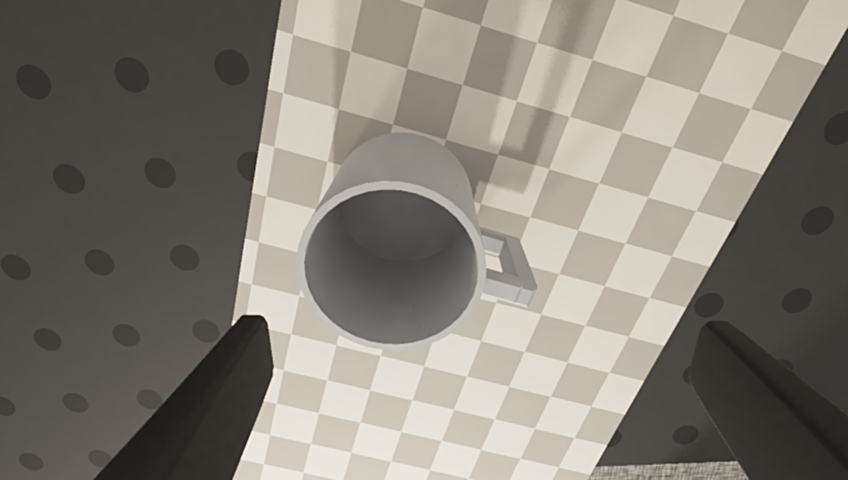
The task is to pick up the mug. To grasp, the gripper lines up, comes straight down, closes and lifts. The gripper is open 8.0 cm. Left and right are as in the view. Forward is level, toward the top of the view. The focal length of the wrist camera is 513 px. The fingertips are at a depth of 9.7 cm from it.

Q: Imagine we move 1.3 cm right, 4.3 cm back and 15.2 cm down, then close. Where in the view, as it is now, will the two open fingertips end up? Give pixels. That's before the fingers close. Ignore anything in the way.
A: (395, 235) and (557, 237)

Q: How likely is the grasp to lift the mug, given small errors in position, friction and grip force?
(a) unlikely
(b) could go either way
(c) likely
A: c

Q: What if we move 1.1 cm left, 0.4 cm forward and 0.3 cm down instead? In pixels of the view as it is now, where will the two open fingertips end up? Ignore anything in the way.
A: (214, 319) and (632, 324)

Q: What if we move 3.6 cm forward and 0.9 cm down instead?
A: (261, 147) and (714, 151)

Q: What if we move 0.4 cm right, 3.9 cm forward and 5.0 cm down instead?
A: (324, 95) and (649, 98)

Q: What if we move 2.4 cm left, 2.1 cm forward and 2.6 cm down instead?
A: (186, 196) and (551, 200)
